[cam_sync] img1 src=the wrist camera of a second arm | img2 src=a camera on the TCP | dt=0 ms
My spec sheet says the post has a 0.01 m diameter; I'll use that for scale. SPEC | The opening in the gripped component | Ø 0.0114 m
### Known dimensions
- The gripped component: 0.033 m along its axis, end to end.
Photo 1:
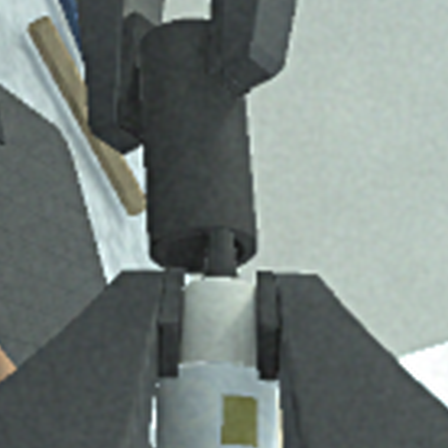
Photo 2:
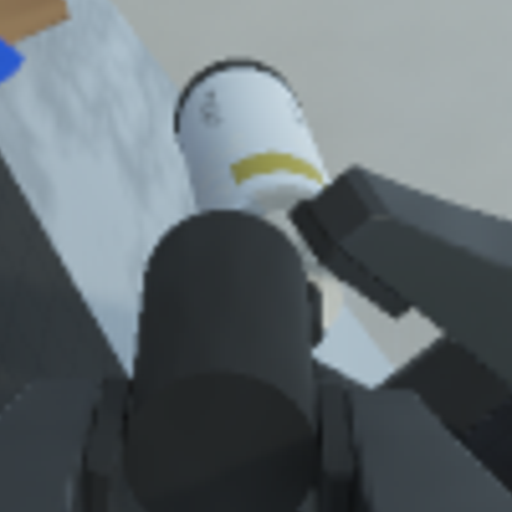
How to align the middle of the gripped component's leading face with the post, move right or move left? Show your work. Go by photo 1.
Leading end at (203, 252), post at (221, 233)
Gap along the axis ≈ 1.0 mm
Pushed straight on, it lands at (203, 259)
Its miss has a component of 17.0 px left
Scale that way ≈ 7.57 px/mm
Offset = 17.0 / 7.57 = 2.2 mm
Answer: right
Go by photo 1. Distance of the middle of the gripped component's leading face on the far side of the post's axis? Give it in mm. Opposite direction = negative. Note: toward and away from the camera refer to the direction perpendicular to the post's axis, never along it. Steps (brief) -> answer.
Photo 1: leading end at (203, 252), post at (221, 233)
Photo 2: leading end at (225, 284), post at (308, 334)
Let g be the gap along the axis, d the offset away from photo 1's camera, and s the offset to the right in photo 1
s ≈ -2.2 mm
In photo 1 it looks -2.7 mm out along the axis: 0.93 g - 0.38 d = -2.7
In photo 2 it looks -6.8 mm out along the axis: 0.45 g - 0.82 d - 0.34 s = -6.8
Solving: g = 1.1 mm, d = 9.8 mm
Answer: +9.8
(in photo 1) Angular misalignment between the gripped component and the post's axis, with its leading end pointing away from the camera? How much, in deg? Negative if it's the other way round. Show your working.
Leading end at (203, 252)
30 mm back along its center line: (191, 68)
If it were straight, that would be at (209, 58)
The difference has a component of 8.5 px away from the camera
At about 3.51 px/mm, that's 8.5 / 3.51 = 2.4 mm
Its rear end leans asin(2.4 / 30) = 5° that way, so its leading end points towards the camera
Answer: -5
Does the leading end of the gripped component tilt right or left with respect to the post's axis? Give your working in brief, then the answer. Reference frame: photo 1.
Leading end at (203, 252)
30 mm back along its center line: (191, 68)
If it were straight, that would be at (209, 58)
The difference has a component of 18.0 px left
At about 6.94 px/mm, that's 18.0 / 6.94 = 2.6 mm
Its rear end leans asin(2.6 / 30) = 5° that way, so its leading end points right
Answer: right
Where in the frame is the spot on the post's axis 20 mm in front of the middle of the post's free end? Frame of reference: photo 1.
(224, 94)
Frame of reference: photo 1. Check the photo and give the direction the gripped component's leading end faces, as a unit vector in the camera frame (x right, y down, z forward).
[0.08, 0.93, -0.37]
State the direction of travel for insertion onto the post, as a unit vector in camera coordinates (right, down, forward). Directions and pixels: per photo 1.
[-0.01, 0.96, -0.30]
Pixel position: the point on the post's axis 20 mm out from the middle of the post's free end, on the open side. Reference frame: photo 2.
(342, 435)
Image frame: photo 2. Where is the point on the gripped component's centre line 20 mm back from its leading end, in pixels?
(222, 382)
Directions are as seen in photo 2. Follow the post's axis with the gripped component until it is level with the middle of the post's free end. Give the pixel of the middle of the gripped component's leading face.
(224, 280)
